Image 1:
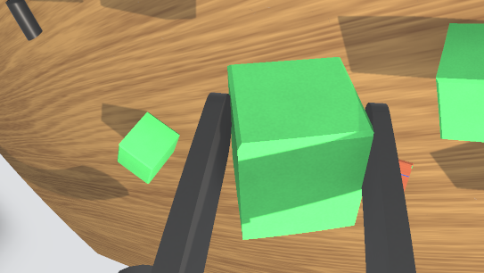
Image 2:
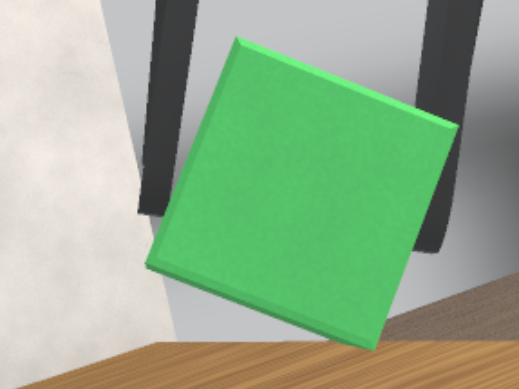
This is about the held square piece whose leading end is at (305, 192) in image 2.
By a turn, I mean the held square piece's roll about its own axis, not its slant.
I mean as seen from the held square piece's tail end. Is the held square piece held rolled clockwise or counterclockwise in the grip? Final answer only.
counterclockwise
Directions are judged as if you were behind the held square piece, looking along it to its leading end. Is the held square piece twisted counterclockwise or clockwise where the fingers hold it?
counterclockwise
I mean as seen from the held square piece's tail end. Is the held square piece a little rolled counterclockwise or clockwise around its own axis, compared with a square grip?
counterclockwise
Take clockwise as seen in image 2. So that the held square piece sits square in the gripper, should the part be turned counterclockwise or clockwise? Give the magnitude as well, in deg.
counterclockwise, 14°
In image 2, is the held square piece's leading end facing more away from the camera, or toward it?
toward
